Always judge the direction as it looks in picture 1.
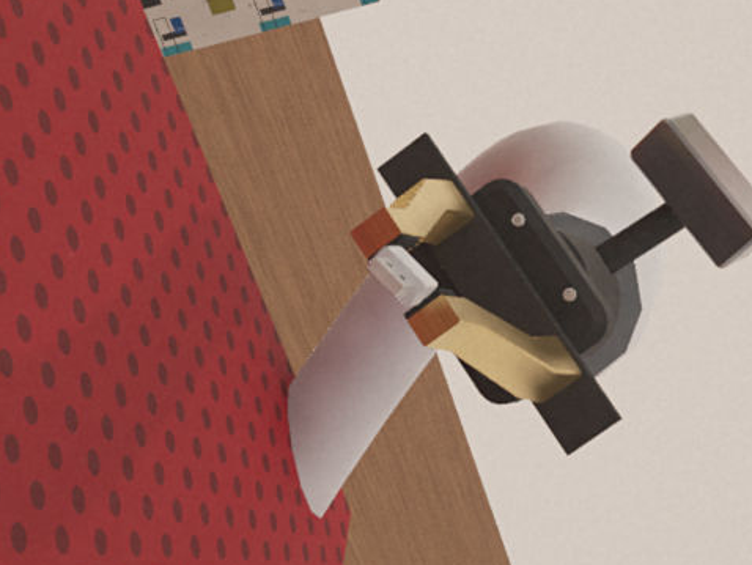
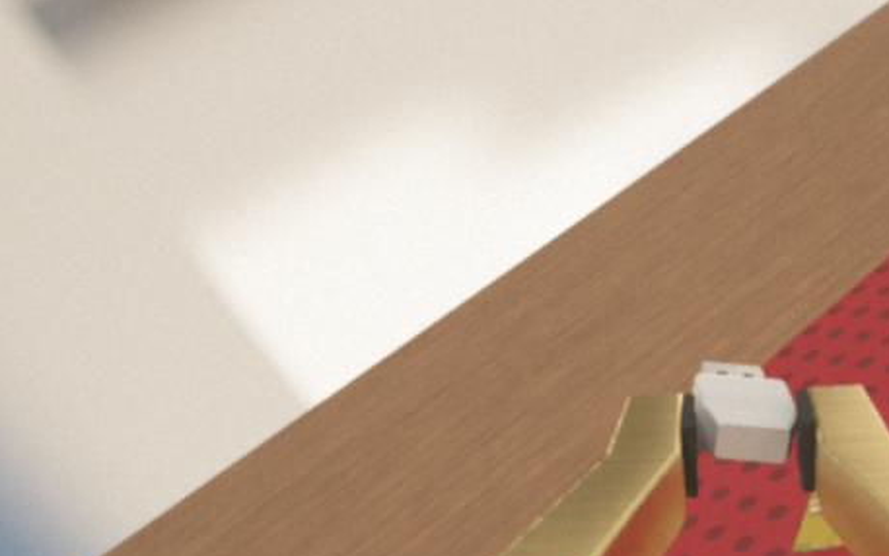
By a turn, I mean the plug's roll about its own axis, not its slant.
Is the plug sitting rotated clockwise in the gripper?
no
